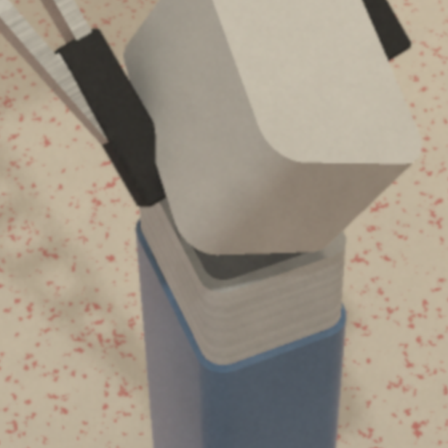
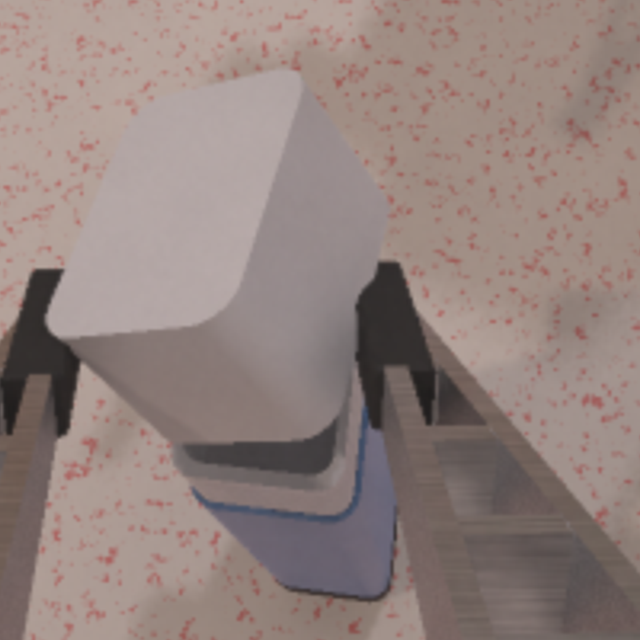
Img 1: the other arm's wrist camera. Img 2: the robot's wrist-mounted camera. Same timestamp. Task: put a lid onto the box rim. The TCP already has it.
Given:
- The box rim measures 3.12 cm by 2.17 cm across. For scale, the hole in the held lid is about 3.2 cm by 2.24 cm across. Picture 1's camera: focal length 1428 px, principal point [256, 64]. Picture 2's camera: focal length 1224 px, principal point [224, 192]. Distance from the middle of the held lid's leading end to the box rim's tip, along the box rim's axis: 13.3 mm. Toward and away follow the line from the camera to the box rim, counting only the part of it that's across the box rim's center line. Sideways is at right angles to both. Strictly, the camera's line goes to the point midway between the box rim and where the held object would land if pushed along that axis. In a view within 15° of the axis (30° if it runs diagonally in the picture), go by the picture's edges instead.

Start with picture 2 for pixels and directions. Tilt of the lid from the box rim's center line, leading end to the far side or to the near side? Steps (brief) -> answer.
Leading end at [276, 313]
20 mm back along its center line: [185, 208]
If it were straight, that would be at [251, 250]
The difference has a component of 75.1 px to the far side
At about 8.65 px/mm, that's 75.1 / 8.65 = 8.7 mm
Its top leans asin(8.7 / 20) = 26° that way, so its leading end points to the near side
Answer: near side
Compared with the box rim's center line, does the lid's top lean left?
yes
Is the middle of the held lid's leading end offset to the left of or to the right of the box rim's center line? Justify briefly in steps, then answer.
Leading end at [276, 313], box rim at [268, 360]
Gap along the axis ≈ 13.3 mm
Pushed straight on, it lands at [289, 347]
Its miss has a component of 24.3 px right
Scale that way ≈ 7.89 px/mm
Offset = 24.3 / 7.89 = 3.1 mm
Answer: right
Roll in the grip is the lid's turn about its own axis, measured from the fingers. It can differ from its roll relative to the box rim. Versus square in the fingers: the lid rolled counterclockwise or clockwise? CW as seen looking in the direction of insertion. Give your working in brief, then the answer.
Across its leading end, its midline runs from [237, 443] to [309, 200]
Square in the fingers, that would run from [284, 434] to [269, 212]
So it's rolled about 20° clockwise
Answer: clockwise
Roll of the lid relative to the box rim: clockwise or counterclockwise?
clockwise
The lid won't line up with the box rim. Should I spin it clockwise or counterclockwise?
Spin it 2° counterclockwise.
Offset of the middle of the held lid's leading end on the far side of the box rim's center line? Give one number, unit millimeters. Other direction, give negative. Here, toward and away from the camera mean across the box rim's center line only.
0.5
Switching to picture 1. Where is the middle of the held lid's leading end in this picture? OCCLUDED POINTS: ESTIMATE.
[226, 143]
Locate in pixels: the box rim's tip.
[237, 194]
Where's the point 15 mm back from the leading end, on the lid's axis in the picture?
[282, 79]
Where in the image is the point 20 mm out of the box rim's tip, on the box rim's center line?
[237, 93]
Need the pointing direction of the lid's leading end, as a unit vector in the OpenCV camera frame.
[-0.49, 0.59, 0.65]
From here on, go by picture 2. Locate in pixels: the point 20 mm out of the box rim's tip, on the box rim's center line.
[244, 309]
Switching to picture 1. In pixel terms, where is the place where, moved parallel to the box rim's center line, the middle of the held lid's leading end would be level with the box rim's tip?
[227, 208]
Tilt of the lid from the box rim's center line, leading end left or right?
left
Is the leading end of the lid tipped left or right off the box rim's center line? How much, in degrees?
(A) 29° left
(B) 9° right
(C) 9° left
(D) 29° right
A
